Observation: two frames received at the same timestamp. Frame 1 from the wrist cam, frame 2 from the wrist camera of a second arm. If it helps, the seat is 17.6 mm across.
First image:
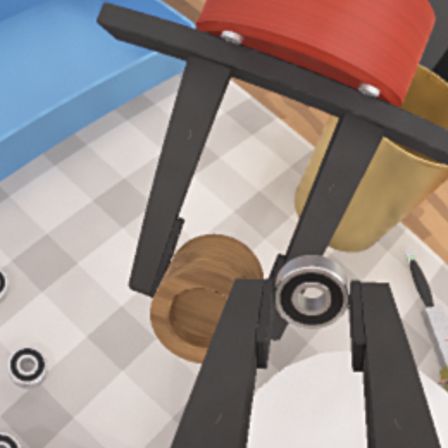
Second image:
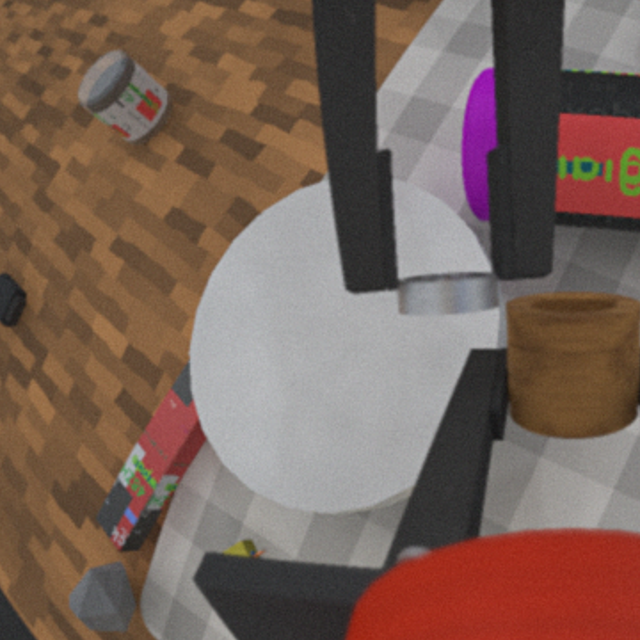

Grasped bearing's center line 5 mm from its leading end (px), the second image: (446, 278)
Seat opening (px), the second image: (573, 302)
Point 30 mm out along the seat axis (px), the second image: (572, 152)

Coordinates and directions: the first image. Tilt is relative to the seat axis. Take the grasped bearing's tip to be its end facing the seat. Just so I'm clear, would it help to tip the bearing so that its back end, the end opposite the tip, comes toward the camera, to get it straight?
Yes

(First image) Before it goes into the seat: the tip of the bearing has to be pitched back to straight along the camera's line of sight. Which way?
Away from the lens
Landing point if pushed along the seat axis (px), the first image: (312, 279)
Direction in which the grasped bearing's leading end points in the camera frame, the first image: [0.07, -0.61, 0.79]
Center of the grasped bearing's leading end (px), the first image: (312, 286)
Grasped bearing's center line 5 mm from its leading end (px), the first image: (311, 298)

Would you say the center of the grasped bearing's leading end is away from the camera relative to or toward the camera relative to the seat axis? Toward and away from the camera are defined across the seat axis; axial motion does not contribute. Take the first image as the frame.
Toward

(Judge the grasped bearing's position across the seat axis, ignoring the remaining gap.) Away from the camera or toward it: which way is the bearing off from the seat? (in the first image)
toward
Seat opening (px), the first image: (202, 320)
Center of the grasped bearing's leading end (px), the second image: (448, 308)
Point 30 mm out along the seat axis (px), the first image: (178, 396)

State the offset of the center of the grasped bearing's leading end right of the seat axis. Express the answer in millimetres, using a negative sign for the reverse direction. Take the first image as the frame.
24.4

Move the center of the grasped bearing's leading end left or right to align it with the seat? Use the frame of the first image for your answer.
Left
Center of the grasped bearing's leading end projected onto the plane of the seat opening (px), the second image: (449, 328)

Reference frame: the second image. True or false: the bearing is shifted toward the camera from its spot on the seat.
True

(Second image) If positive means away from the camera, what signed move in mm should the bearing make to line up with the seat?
+19.2 mm
